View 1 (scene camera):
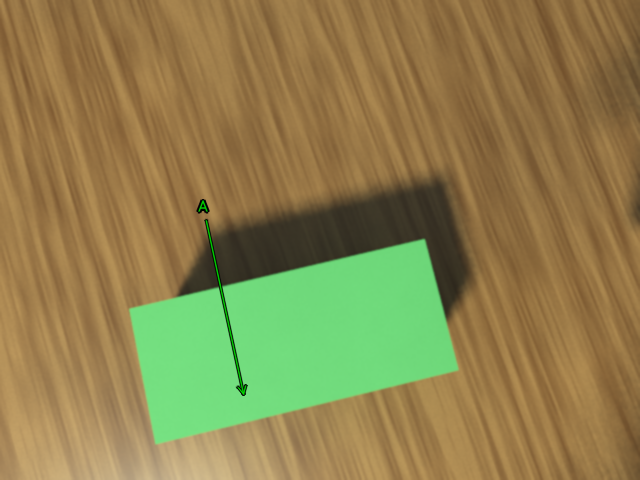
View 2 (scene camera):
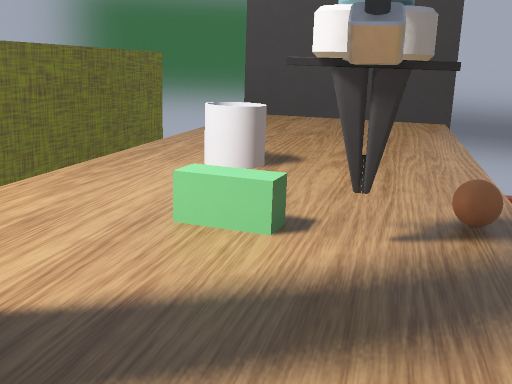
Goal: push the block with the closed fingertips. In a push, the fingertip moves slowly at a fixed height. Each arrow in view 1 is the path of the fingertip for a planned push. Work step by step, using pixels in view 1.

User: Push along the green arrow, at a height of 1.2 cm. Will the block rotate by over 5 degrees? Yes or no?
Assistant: Center of mass: [296, 335]
Path: [206, 220] to [243, 394]
Looking along the push, its line passes 2.2 cm right of the center of mass.
Pushing on the right turns it counterclockwise.
Answer: Yes
